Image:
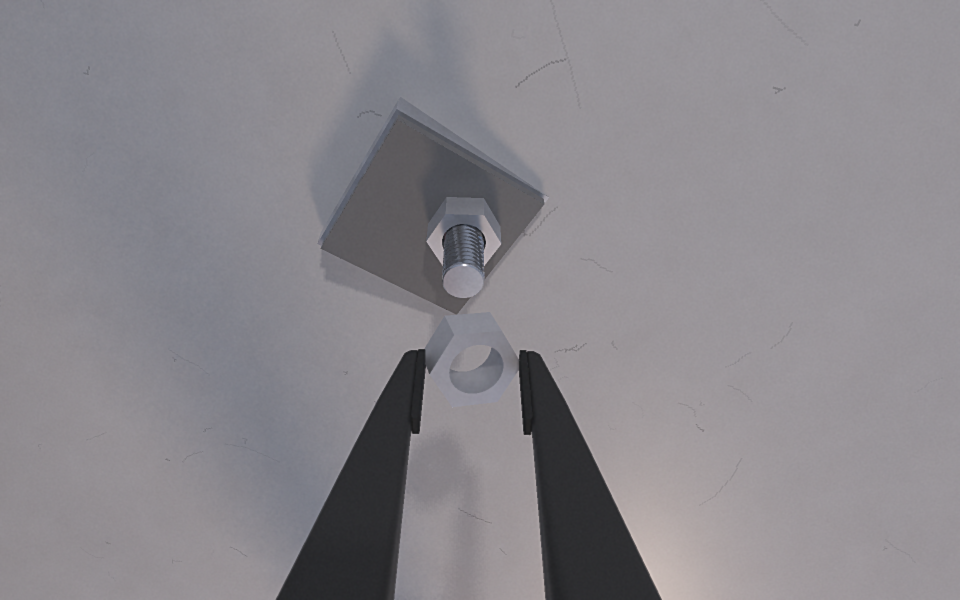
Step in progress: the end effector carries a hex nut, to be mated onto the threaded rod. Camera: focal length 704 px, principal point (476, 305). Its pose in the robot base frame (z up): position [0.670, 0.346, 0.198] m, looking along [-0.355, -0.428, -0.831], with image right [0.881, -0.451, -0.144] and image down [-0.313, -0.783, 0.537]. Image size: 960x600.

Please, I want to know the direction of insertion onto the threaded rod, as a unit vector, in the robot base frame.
[-0.09, 0.15, -0.98]
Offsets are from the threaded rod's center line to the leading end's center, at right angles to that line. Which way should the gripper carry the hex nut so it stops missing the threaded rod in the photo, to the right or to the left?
It should carry it to the left.
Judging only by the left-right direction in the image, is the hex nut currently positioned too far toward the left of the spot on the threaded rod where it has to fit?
No
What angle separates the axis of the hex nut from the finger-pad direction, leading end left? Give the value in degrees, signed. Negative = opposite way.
+15
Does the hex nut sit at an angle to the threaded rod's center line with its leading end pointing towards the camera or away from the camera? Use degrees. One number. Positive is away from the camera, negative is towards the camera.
+12
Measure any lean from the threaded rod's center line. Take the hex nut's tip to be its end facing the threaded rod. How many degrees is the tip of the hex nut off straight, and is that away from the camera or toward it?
12°, away from the camera
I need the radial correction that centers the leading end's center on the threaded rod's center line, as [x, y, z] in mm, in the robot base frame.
[-0.6, 0.5, 0.1]
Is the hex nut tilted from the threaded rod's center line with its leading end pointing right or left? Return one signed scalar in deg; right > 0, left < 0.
-14
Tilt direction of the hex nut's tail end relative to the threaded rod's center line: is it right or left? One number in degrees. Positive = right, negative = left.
+14
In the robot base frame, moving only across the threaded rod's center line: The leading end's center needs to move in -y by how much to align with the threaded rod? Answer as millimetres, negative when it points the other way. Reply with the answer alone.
-0.5
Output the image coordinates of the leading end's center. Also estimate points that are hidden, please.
(465, 348)
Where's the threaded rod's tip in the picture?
(463, 282)
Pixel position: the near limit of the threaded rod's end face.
(463, 264)
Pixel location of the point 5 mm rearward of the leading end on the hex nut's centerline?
(472, 360)
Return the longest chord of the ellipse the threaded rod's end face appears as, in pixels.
42 px
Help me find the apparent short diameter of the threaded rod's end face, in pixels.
34 px
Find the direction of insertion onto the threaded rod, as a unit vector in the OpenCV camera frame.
[0.00, -0.62, 0.79]
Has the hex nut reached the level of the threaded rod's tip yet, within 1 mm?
no
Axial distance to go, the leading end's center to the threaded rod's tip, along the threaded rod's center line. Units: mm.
22.5 mm
